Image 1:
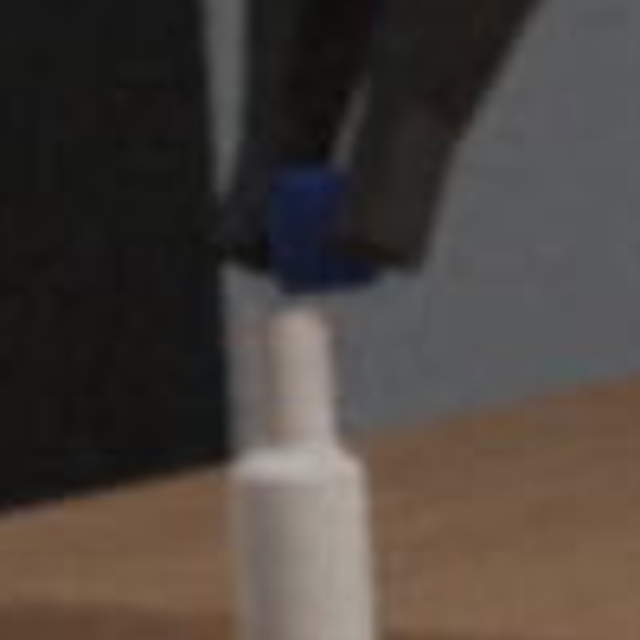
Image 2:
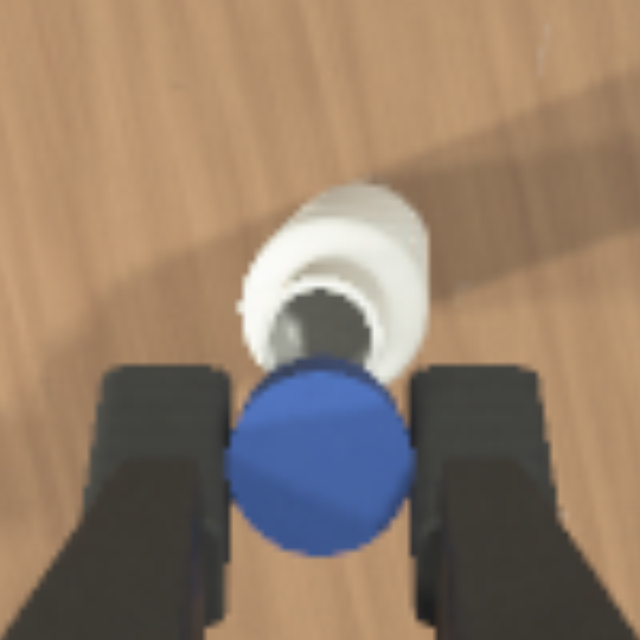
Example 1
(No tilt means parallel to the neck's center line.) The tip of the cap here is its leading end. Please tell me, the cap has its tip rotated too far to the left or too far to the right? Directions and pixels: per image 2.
Too far to the left.
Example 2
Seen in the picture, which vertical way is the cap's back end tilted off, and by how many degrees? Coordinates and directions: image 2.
Up, 3°
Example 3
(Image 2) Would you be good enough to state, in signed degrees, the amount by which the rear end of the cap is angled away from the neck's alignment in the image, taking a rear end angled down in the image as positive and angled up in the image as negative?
-3°
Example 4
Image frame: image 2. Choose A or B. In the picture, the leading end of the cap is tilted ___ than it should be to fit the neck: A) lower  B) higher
A
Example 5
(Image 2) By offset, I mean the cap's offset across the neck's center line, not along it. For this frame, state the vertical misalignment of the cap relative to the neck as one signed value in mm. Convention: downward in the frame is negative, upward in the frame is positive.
-8.1 mm
